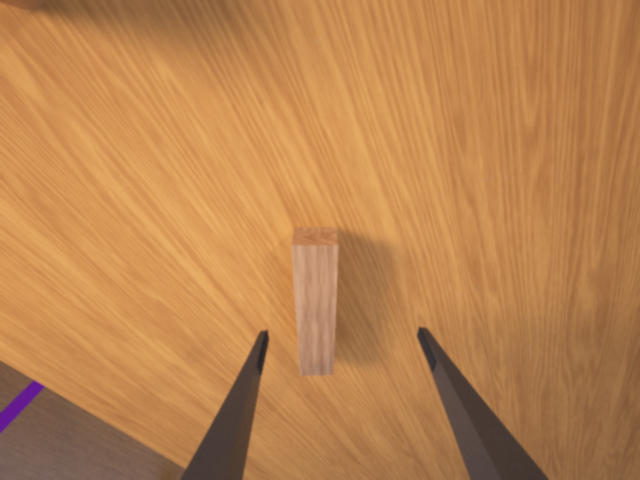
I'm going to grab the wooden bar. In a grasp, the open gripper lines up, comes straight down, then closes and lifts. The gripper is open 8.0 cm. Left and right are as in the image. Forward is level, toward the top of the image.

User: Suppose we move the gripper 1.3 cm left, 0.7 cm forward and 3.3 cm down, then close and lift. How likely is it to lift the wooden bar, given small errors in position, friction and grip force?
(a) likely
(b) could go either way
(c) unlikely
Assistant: a

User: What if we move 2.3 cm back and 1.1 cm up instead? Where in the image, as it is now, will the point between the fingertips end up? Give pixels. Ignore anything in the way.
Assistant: (342, 377)

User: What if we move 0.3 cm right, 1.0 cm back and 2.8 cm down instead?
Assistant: (343, 307)
